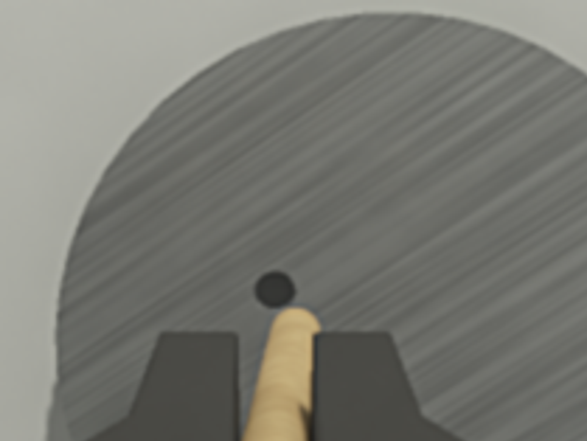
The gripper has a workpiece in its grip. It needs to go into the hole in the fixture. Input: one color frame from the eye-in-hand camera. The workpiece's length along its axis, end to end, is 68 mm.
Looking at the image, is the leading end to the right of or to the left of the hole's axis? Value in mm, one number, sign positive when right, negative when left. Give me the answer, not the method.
3
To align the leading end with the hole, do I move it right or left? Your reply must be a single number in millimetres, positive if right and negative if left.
-3
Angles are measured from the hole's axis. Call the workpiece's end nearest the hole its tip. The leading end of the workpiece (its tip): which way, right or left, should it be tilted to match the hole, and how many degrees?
Left, 3°
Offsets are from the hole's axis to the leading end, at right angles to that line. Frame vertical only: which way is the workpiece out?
Toward the top
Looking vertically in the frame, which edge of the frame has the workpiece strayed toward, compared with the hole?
The top edge
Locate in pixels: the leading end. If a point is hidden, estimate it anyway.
[295, 331]
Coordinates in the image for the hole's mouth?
[274, 291]
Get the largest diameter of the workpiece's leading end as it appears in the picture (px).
40
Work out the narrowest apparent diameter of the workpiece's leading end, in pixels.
39
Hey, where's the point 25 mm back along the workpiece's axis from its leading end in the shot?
[288, 376]
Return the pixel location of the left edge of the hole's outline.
[254, 291]
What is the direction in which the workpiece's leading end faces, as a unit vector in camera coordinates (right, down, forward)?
[0.08, -0.24, 0.97]
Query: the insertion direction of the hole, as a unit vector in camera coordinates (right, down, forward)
[0.03, -0.24, 0.97]
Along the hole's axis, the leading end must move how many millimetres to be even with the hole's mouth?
Hard to tell from nearly end-on: about 30 to 53 mm. A side view would help.
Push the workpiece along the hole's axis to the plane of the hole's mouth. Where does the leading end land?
[292, 279]
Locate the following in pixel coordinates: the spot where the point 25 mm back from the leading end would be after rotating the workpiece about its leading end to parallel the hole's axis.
[298, 376]
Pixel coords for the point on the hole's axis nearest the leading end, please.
[274, 346]
